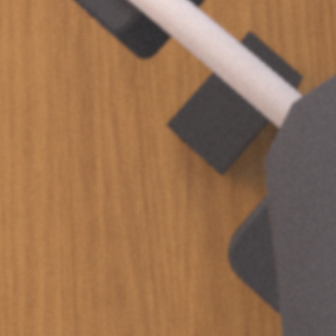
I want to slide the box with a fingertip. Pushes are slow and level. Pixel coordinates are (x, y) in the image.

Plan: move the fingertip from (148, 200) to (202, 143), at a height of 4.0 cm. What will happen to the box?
It slides along with almost no turn.
